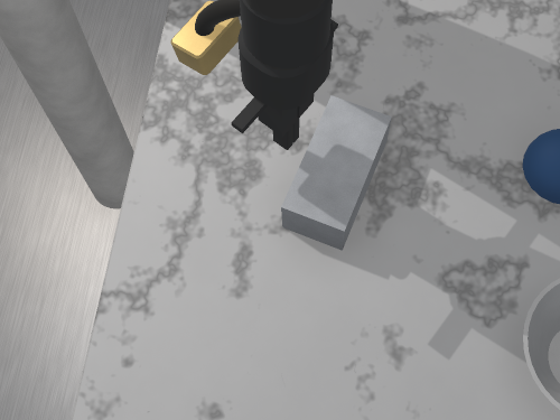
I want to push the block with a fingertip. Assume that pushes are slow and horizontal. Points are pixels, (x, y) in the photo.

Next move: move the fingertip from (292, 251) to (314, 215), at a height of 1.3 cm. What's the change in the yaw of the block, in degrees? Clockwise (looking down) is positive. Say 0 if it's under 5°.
0

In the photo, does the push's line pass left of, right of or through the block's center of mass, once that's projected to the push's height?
Through it

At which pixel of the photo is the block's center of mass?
(336, 172)

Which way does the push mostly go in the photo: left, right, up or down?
up
